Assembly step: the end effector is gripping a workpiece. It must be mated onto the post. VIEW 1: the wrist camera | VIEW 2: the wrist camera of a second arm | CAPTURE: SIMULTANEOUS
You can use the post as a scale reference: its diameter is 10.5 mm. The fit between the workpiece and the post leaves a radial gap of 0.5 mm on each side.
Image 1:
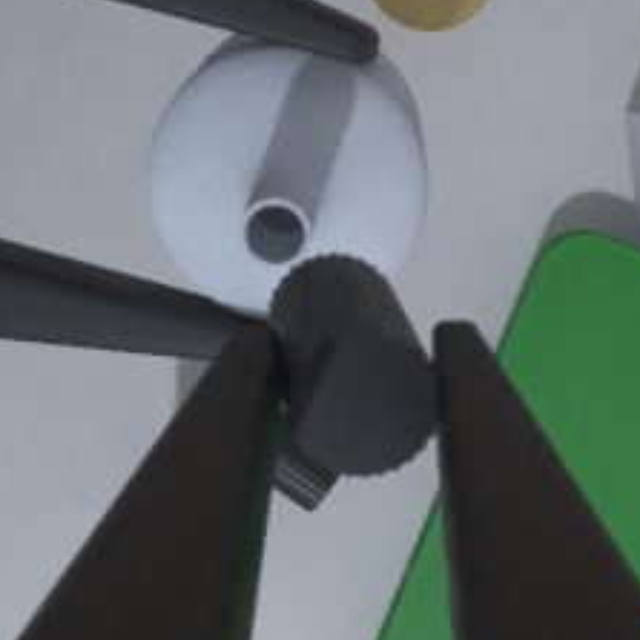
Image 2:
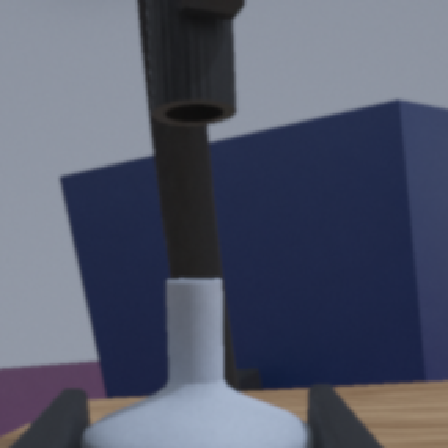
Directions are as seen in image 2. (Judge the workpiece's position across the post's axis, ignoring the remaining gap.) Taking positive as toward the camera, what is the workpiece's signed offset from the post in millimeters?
-9.5 mm
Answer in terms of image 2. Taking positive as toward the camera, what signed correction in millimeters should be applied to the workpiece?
+9.5 mm
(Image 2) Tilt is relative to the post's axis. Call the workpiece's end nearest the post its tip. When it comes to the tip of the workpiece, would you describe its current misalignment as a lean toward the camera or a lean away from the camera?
Toward
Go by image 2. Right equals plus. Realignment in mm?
-0.8 mm
